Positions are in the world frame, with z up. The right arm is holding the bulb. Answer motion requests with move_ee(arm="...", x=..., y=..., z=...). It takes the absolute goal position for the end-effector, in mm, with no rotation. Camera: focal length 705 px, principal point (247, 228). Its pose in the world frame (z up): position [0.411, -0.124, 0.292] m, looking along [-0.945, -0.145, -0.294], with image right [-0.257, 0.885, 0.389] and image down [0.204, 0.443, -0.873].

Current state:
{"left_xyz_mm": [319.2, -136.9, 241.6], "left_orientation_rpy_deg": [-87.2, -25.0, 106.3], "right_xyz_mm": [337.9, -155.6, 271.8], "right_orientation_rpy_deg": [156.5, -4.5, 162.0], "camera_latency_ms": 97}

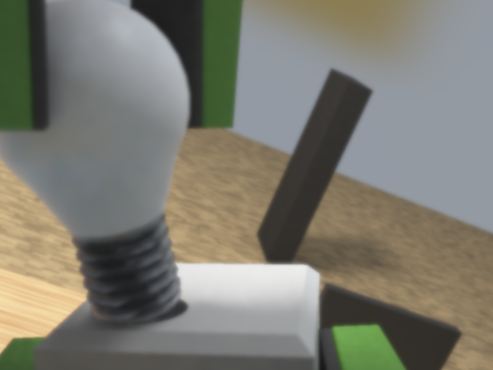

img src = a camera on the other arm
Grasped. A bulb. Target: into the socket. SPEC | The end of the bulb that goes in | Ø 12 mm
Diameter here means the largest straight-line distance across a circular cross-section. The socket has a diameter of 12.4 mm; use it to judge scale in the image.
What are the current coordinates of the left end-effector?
[319.2, -136.9, 241.6]
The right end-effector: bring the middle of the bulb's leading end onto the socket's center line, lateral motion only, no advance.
move_ee(arm="right", x=336.4, y=-155.9, z=271.7)
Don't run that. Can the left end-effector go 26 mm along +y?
move_ee(arm="left", x=319.2, y=-110.9, z=241.6)
